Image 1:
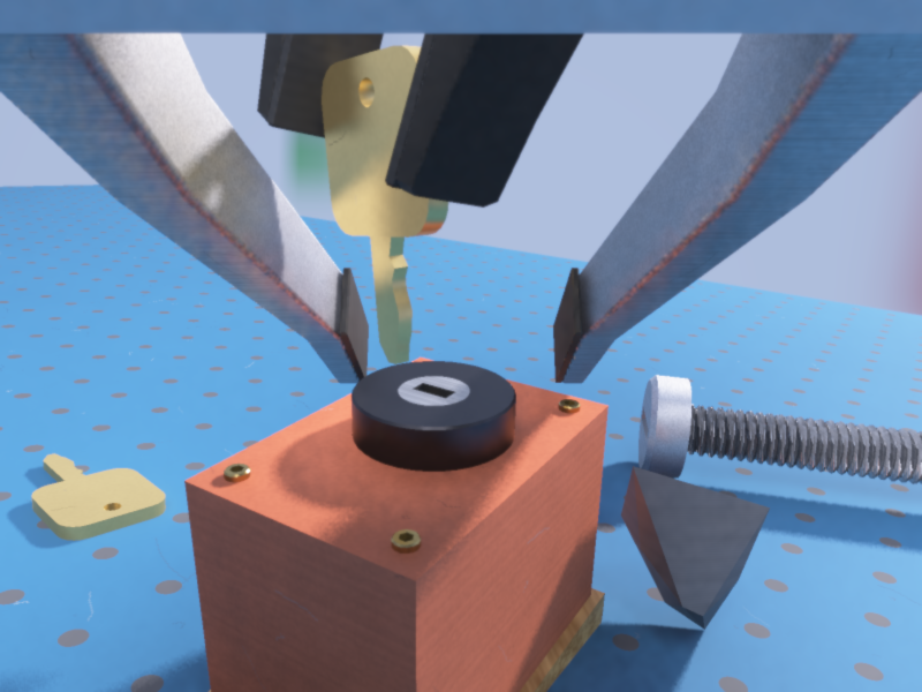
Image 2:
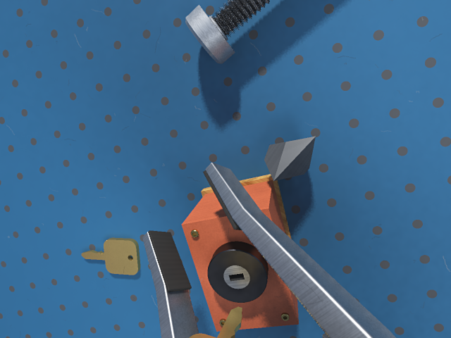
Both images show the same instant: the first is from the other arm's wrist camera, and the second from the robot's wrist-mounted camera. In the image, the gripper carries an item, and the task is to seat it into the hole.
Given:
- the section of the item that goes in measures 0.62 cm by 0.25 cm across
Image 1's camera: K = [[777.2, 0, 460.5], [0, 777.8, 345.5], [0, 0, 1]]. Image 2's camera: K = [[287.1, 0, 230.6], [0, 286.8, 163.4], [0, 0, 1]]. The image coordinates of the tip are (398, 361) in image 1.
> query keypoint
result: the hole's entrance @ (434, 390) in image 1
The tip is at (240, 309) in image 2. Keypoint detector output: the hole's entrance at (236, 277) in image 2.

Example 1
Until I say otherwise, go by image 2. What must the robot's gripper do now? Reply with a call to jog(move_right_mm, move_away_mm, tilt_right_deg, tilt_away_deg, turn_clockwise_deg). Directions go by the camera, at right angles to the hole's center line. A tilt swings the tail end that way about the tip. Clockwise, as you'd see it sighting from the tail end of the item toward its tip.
jog(-4.7, -9.0, 10, 1, -18)
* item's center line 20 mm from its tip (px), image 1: (388, 232)
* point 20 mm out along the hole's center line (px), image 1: (434, 277)
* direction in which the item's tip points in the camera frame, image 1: [0.06, 0.98, 0.21]
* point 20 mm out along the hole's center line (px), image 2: (228, 308)
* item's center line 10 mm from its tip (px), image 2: (232, 326)
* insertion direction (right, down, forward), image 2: [0.18, -0.24, 0.95]
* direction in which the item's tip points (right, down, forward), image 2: [0.34, -0.19, 0.92]
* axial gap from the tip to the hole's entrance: 8.7 mm
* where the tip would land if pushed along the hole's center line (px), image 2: (242, 296)
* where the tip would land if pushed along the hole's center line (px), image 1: (399, 412)
